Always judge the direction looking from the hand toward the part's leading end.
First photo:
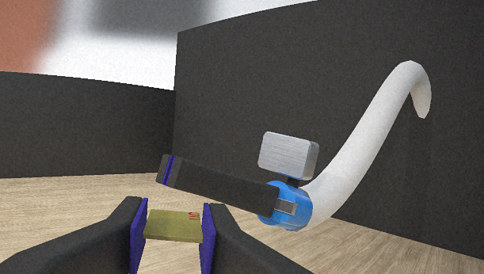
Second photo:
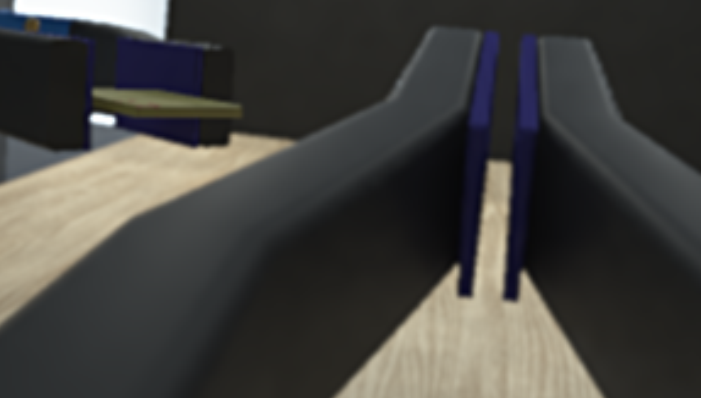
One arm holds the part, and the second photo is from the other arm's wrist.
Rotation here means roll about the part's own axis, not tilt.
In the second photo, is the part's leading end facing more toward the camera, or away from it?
toward
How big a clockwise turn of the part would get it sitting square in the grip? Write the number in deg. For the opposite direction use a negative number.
0
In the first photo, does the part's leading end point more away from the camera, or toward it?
away
